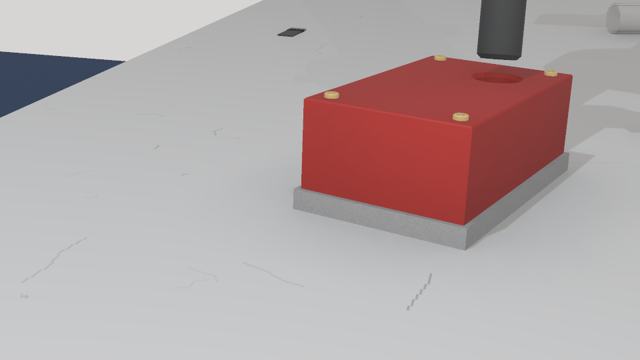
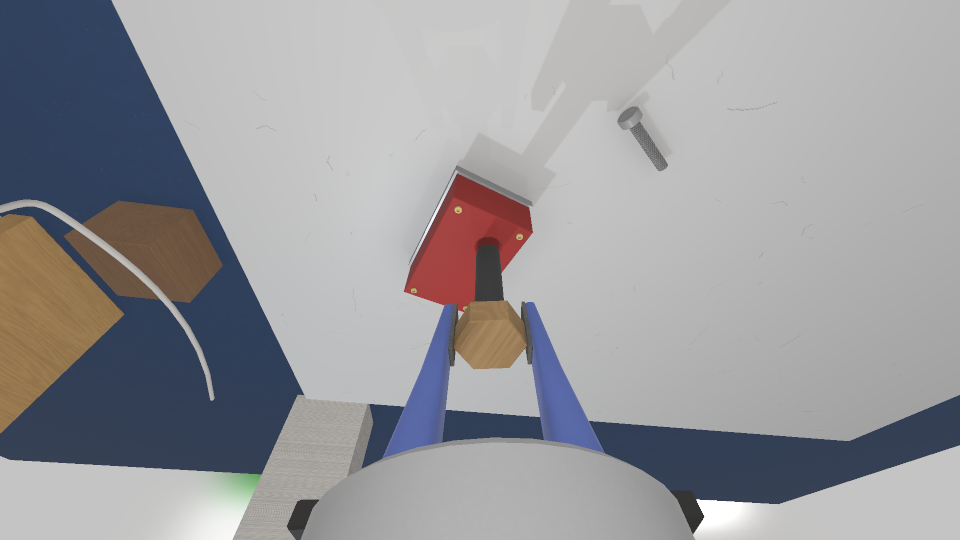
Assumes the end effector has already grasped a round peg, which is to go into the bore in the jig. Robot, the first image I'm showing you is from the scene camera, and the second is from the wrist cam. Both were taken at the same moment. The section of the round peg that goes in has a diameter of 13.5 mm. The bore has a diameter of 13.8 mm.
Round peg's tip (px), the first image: (498, 59)
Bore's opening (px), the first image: (497, 77)
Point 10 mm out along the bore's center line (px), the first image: (500, 45)
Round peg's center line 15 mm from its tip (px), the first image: (503, 9)
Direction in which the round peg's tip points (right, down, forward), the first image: [-0.07, 0.99, 0.11]
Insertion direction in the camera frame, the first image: [-0.03, 0.95, 0.31]
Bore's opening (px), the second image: (488, 247)
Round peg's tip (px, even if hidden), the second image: (488, 253)
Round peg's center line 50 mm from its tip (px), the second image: (489, 308)
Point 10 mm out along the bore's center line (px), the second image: (488, 258)
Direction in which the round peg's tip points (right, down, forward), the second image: [-0.01, -0.51, 0.86]
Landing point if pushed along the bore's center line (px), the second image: (488, 247)
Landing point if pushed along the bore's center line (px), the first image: (496, 77)

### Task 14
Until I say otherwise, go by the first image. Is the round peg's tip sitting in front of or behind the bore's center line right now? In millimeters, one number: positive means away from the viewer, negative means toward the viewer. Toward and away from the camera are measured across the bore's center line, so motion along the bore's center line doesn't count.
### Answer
+0.1

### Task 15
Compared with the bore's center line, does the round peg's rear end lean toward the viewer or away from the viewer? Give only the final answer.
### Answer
Away

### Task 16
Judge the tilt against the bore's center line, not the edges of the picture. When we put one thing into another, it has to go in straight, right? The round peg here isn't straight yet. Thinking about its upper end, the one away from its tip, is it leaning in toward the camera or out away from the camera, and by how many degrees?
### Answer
Out away from the camera, 12 degrees.
